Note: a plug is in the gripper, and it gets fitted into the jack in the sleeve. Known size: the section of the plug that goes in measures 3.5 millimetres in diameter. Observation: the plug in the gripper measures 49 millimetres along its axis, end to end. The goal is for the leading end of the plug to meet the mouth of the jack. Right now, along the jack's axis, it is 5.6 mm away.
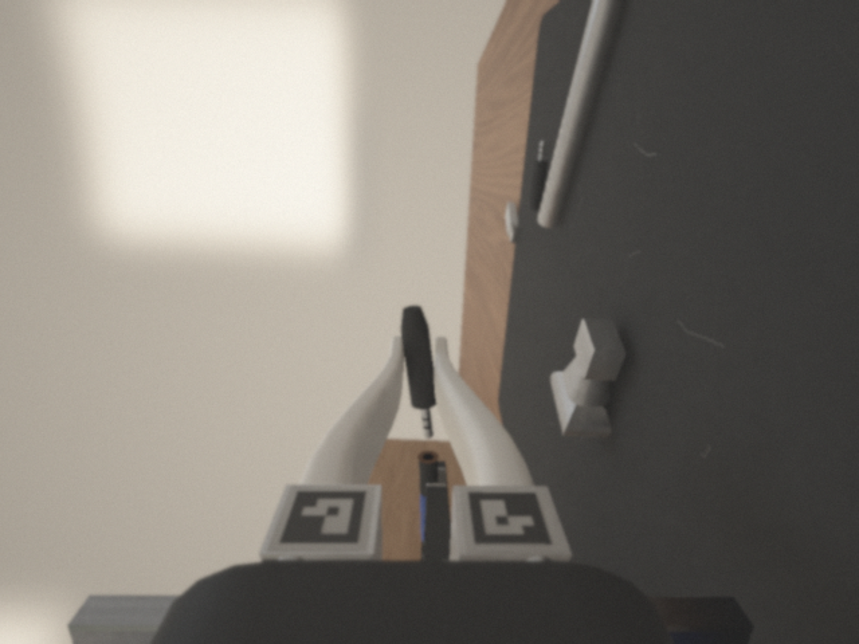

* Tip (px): (429, 436)
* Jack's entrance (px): (428, 456)
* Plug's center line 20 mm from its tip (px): (422, 387)
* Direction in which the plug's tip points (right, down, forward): [0.11, 0.93, 0.34]
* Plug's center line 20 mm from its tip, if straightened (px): (427, 387)
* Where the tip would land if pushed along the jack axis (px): (429, 449)
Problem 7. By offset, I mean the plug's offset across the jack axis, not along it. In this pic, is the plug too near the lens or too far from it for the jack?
Too far
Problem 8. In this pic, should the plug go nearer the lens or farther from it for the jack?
Nearer
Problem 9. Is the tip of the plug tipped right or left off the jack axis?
Right
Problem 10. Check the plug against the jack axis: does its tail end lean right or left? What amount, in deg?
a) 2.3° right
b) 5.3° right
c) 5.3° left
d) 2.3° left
c
